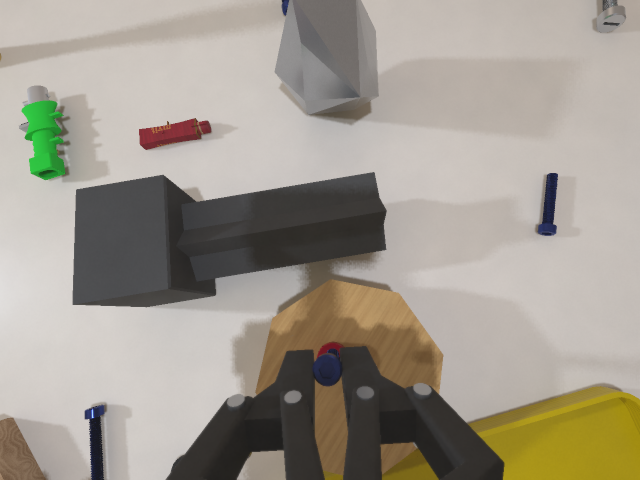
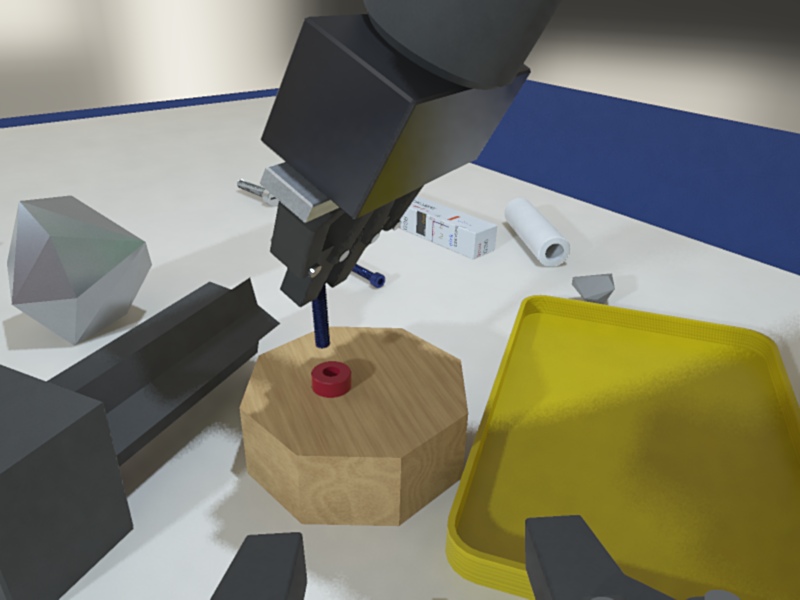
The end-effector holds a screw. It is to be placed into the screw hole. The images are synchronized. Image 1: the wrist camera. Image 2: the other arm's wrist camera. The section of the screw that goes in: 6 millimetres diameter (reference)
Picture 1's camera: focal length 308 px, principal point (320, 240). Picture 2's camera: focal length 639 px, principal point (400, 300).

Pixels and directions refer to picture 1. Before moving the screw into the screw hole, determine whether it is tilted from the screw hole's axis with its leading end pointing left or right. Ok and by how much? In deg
right, 2 degrees
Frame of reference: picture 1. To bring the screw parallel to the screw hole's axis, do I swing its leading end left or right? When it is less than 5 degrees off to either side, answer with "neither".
neither
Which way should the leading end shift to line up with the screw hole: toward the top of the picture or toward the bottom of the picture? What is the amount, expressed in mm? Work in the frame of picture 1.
down, 3.7 mm
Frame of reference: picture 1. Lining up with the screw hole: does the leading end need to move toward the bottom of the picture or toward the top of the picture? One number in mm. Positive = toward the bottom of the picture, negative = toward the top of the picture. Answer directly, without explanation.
3.7
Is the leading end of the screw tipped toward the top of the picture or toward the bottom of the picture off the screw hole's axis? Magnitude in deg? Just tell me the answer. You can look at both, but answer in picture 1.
down, 1 degree
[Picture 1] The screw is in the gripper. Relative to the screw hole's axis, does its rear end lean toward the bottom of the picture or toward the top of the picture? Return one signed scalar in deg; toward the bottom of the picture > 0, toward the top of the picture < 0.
-1
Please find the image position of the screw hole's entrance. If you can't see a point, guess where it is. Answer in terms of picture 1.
(333, 360)
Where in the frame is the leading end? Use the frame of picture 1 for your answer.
(332, 355)
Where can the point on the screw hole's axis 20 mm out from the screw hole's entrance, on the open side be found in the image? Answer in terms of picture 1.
(333, 367)
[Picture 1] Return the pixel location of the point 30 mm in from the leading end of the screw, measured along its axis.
(328, 365)
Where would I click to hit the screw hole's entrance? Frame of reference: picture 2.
(331, 371)
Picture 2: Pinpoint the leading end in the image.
(322, 344)
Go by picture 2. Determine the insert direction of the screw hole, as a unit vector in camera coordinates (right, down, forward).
[-0.02, 0.88, 0.48]
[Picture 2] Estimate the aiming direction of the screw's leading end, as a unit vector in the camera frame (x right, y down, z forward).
[0.01, 0.87, 0.50]
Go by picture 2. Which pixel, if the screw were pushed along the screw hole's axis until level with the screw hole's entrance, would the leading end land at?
(323, 368)
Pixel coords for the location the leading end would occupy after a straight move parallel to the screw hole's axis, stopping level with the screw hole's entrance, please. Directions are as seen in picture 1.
(333, 352)
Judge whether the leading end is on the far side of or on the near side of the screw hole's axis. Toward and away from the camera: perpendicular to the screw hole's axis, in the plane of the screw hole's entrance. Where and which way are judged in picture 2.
far side
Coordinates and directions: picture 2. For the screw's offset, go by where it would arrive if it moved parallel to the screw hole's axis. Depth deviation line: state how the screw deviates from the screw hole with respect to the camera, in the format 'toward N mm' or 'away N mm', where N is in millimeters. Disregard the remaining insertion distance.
away 2.4 mm
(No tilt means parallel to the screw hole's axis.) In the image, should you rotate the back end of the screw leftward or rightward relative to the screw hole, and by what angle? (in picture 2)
Rightward, 2°
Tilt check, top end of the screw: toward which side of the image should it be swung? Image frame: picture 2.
Right
